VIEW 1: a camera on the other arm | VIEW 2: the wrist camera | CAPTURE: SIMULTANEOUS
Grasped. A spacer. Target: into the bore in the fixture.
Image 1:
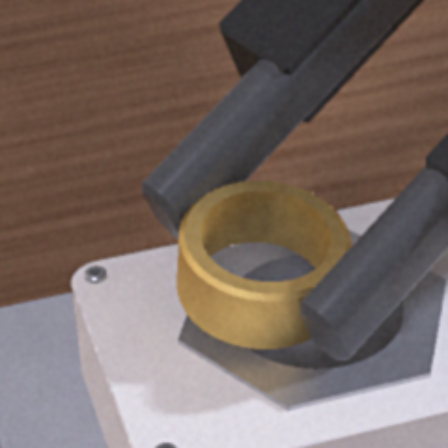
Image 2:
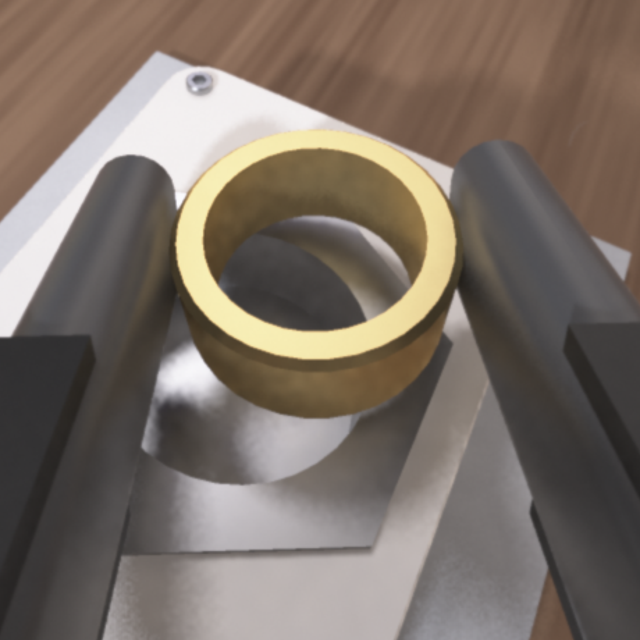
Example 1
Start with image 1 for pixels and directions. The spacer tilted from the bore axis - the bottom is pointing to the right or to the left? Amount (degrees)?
5° left

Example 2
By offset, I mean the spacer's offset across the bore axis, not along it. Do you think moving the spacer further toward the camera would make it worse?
No

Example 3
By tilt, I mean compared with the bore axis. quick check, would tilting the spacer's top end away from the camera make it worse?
no
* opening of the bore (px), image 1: x=314, y=308
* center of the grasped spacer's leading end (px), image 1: x=260, y=286
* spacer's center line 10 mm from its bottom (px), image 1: x=264, y=251
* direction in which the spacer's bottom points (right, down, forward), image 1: [-0.05, 0.70, 0.71]
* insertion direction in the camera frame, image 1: [0.03, 0.77, 0.63]
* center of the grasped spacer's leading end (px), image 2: x=313, y=294
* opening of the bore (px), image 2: x=238, y=345
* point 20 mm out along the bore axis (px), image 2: x=247, y=267
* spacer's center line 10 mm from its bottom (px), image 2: x=313, y=253
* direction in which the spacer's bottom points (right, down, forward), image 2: [0.07, 0.56, 0.82]
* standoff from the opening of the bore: 4 mm
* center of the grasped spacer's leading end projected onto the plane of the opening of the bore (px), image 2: x=309, y=308
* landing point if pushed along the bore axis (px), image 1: x=260, y=301
